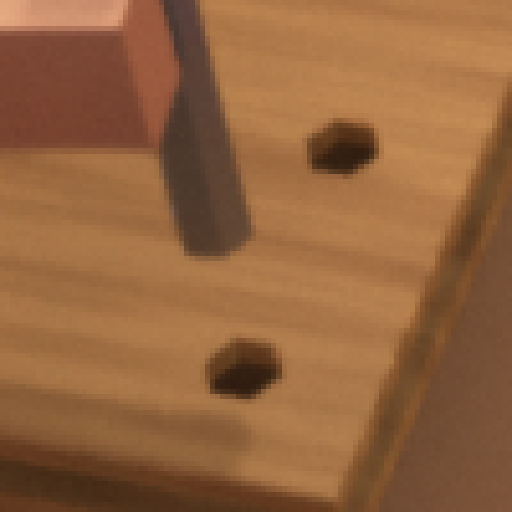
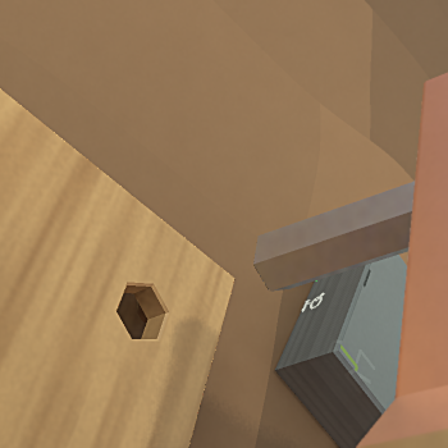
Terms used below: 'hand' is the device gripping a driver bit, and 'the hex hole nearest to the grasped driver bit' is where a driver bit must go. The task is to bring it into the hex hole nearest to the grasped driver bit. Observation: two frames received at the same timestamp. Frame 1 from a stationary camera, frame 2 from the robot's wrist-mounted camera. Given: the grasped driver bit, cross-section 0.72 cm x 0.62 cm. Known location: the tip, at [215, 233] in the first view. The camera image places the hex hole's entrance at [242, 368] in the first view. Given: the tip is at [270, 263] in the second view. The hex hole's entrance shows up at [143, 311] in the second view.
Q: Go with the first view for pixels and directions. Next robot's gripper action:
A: Roll the driver bit 7° clockwise, as seen from its rear end. Then guide it straight in.
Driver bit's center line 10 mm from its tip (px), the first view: [197, 161]
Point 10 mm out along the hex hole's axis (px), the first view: [227, 298]
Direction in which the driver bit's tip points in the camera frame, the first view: [0.04, 0.69, 0.72]
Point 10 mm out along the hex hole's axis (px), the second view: [208, 287]
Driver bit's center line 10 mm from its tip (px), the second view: [346, 238]
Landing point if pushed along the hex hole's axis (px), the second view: [143, 311]
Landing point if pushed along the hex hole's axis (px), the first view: [242, 368]
